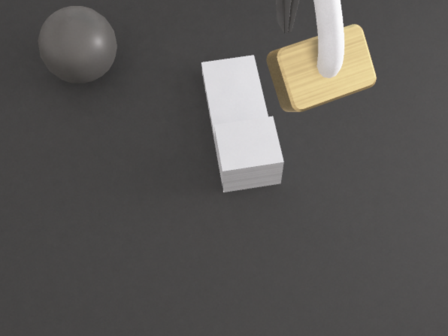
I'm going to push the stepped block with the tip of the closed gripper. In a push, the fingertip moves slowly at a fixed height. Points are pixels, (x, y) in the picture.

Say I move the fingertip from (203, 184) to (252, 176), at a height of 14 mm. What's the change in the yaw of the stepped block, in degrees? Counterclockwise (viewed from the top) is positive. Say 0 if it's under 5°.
21
